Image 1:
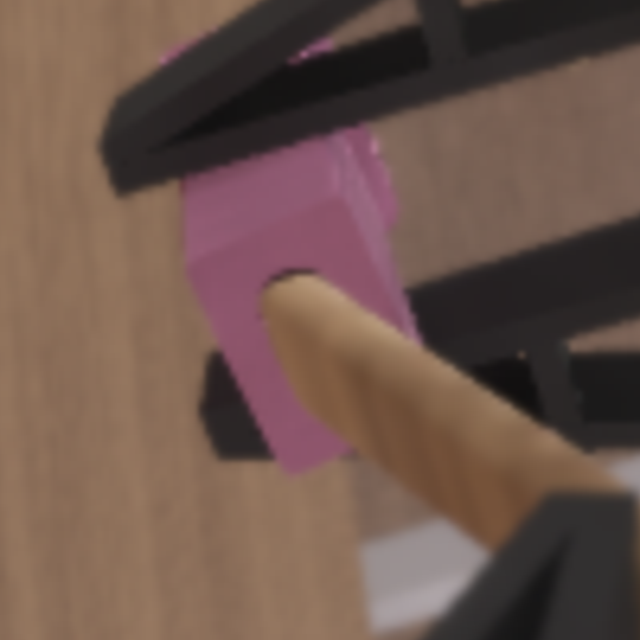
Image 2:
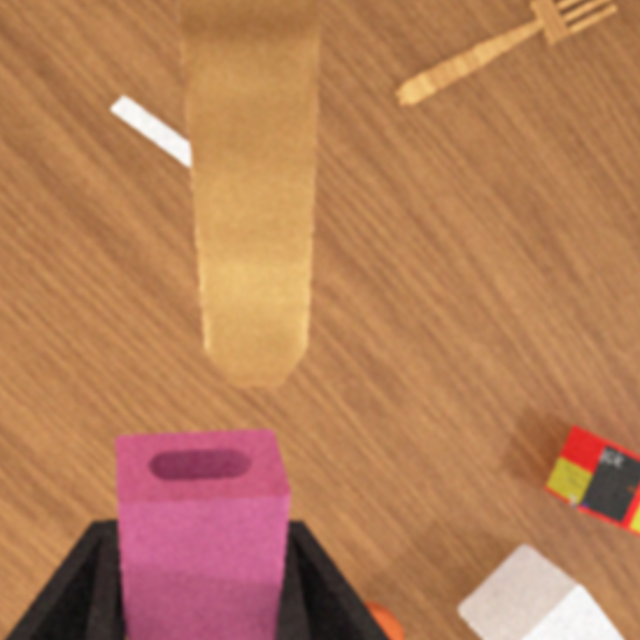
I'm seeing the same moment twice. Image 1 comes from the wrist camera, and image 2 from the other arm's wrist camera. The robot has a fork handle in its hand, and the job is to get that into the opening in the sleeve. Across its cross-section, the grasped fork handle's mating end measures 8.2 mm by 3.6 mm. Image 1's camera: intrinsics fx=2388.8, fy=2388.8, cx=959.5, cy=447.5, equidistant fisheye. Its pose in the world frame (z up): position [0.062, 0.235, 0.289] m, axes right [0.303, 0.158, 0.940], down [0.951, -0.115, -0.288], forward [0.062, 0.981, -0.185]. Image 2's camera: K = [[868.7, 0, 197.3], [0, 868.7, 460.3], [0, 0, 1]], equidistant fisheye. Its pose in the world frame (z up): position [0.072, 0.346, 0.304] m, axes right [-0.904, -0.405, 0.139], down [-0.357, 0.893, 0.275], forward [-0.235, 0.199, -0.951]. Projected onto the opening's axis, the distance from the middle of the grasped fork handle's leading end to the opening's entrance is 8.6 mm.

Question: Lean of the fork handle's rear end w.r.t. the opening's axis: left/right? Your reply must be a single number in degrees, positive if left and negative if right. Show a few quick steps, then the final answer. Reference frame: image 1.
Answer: Leading end at [284, 324]
20 mm back along its center line: [448, 444]
If it were straight, that would be at [310, 475]
The difference has a component of 141.4 px right
At about 21.19 px/mm, that's 141.4 / 21.19 = 6.7 mm
Its rear end leans asin(6.7 / 20) = 20° that way, so its leading end points left
Final answer: -20
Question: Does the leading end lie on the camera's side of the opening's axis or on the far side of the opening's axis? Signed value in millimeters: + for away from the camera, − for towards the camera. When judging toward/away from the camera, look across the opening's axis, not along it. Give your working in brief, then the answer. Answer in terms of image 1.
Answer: Image 1: leading end at [284, 324], opening at [313, 339]
Image 2: leading end at [256, 376], opening at [199, 464]
Let g be the gap along the axis, d the offset away from image 1's camera, and s the offset to the right in image 1
s ≈ -1.5 mm
In image 1 it looks -1.1 mm out along the axis: 0.36 g + 0.93 d + 0.01 s = -1.1
In image 2 it looks 7.4 mm out along the axis: 0.8 g + 0.09 d - 0.59 s = 7.4
Solving: g = 8.7 mm, d = -4.5 mm
Final answer: -4.5
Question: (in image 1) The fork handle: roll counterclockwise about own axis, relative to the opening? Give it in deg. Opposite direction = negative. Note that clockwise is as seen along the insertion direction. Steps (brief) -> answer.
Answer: Across its leading end, its midline runs from [267, 332] to [301, 316]
Matched to the opening, that would run from [268, 334] to [300, 314]
So it's rolled about 7° clockwise
Final answer: -7
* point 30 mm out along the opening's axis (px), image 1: [360, 566]
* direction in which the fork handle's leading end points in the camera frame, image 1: [-0.62, -0.32, 0.72]
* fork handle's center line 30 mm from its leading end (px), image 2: [250, 59]
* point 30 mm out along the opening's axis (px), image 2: [204, 130]
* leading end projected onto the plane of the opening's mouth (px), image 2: [251, 459]
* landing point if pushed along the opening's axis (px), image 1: [275, 272]
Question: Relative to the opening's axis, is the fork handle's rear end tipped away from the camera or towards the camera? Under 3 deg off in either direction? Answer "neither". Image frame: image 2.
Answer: towards
